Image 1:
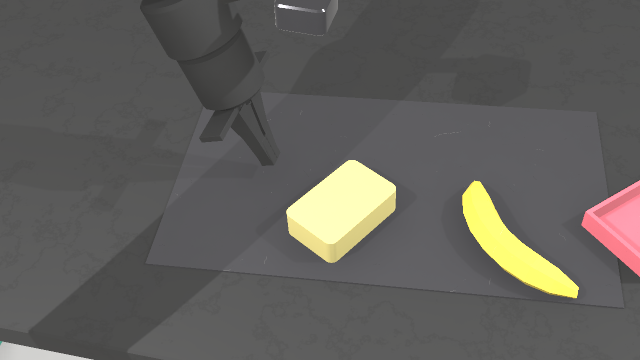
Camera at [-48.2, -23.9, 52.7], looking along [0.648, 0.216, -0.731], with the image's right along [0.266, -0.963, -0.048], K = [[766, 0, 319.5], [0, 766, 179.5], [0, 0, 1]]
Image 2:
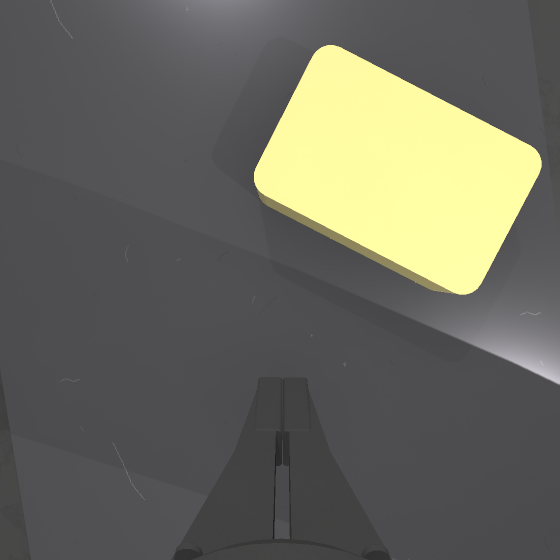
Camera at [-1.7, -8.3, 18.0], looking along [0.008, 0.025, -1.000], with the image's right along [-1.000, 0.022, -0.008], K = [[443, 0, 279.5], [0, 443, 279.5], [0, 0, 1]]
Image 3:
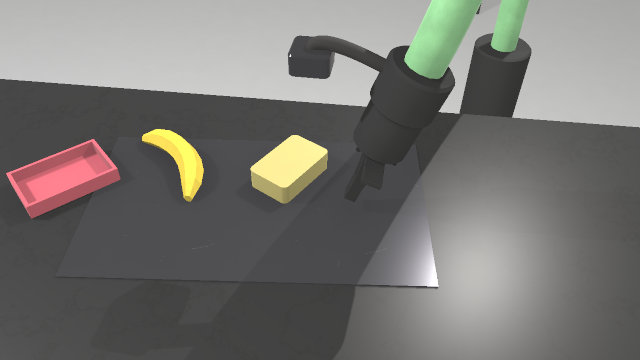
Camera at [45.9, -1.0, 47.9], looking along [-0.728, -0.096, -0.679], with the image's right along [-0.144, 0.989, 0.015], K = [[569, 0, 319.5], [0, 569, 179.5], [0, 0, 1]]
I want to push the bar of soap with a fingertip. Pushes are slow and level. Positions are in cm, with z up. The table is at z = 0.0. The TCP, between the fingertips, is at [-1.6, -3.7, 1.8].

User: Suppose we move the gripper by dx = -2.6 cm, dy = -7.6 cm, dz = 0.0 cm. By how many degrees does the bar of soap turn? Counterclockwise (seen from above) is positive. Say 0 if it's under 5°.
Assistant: -15
